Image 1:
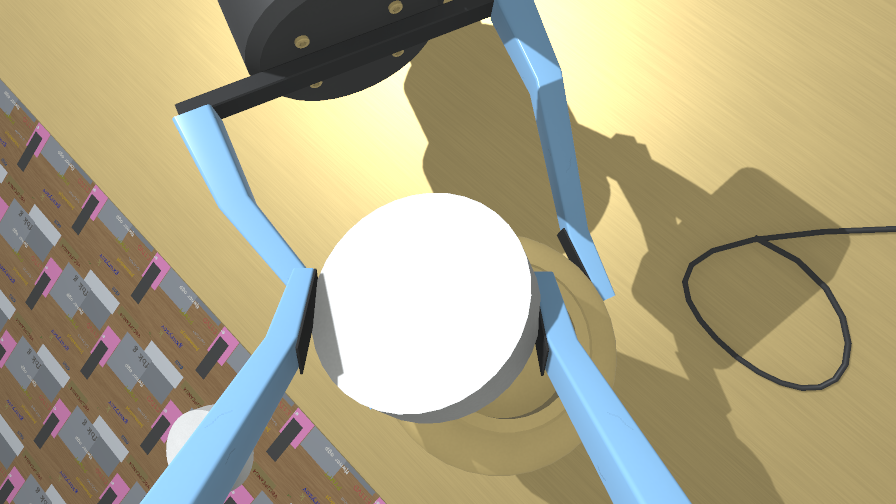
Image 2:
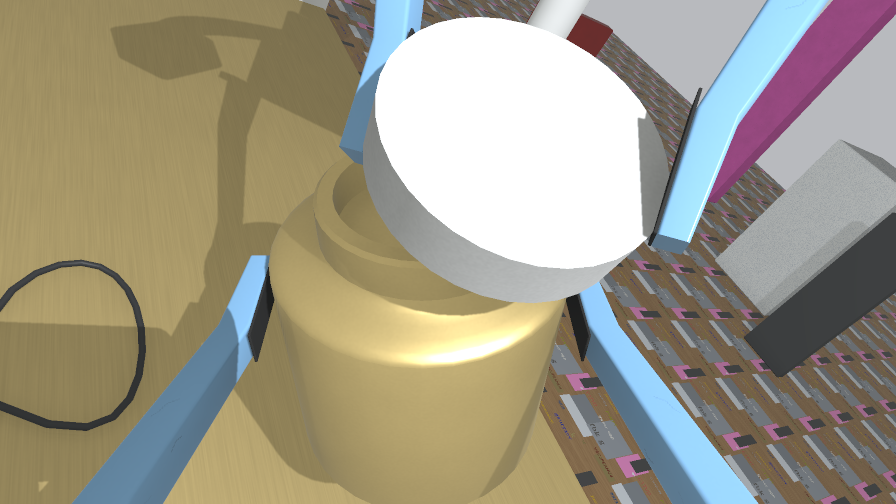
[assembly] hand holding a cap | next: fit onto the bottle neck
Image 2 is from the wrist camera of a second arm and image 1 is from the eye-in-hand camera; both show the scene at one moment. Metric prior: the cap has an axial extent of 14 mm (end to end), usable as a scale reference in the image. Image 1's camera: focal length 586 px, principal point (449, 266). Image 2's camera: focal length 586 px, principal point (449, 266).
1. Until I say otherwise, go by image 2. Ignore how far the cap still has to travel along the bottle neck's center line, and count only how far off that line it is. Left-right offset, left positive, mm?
-17.4 mm
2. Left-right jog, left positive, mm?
17.4 mm
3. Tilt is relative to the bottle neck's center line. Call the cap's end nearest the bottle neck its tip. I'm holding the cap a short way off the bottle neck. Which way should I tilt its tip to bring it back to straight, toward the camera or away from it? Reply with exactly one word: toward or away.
toward
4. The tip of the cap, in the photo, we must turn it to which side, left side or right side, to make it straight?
right
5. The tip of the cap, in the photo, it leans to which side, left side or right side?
left
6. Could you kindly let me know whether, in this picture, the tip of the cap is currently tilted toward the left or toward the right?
The tip is tilted toward the left.
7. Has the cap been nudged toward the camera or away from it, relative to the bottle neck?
Toward it
